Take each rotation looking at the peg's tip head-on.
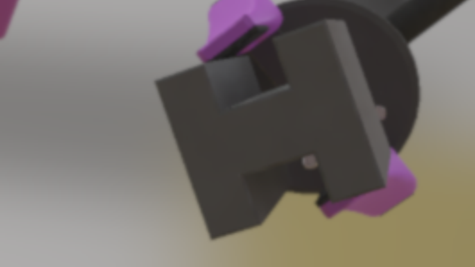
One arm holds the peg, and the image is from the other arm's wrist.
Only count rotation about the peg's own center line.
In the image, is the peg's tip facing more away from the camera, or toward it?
toward
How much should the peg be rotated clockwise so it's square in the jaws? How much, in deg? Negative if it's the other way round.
-18
